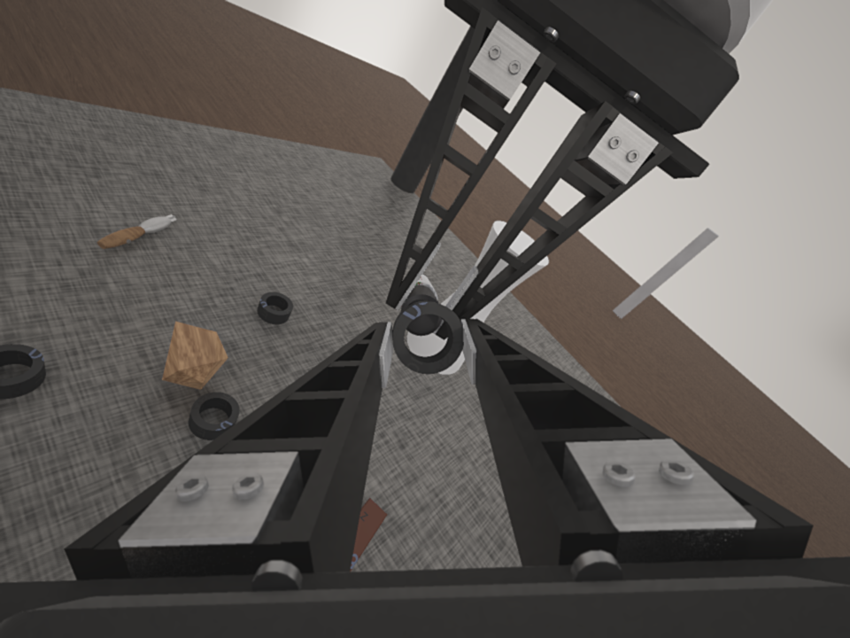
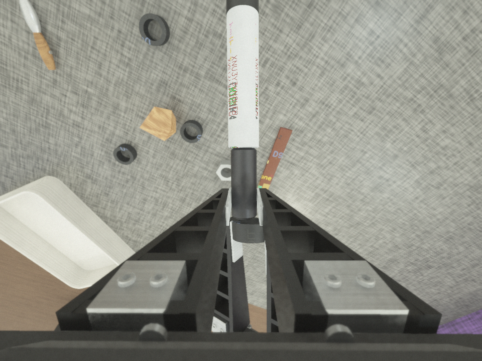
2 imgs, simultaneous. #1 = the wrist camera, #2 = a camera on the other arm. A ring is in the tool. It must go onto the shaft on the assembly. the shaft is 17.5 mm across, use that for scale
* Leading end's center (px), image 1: (425, 334)
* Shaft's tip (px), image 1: (421, 316)
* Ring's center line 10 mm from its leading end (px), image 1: (428, 337)
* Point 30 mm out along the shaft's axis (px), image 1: (424, 331)
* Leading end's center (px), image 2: (251, 220)
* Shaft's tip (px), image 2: (244, 216)
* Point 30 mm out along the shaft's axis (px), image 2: (244, 258)
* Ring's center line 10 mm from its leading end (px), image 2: (251, 234)
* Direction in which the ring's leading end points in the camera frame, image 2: [-0.01, -1.00, 0.02]
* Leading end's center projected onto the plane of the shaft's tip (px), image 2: (251, 215)
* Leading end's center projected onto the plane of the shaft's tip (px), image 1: (425, 332)
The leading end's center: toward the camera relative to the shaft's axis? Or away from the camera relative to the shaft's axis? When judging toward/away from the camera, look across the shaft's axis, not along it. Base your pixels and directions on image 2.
Away
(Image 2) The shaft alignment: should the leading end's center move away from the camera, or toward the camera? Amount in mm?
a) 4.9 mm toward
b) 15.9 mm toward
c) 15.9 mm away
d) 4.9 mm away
a
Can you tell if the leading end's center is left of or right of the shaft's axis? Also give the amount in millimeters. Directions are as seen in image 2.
Right, 4.8 mm
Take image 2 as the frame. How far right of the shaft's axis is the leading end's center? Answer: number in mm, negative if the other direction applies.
4.8
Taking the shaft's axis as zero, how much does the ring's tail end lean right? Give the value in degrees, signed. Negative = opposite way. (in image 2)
0
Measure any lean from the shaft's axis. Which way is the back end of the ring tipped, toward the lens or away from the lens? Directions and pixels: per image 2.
Toward the lens
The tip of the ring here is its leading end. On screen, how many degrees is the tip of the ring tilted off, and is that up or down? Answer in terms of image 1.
5°, down
